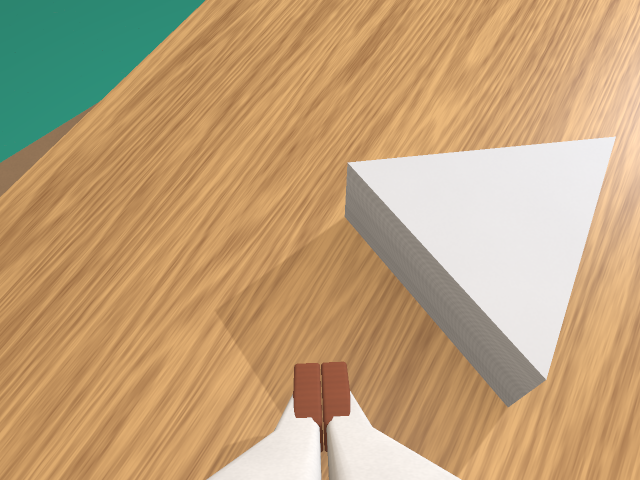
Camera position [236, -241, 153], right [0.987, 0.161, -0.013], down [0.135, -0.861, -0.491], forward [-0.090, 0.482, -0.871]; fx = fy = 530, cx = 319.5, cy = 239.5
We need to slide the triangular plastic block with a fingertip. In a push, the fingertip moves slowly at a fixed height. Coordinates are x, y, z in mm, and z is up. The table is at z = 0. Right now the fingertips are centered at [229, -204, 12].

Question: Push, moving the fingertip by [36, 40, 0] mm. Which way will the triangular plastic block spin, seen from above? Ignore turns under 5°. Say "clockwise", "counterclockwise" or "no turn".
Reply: no turn
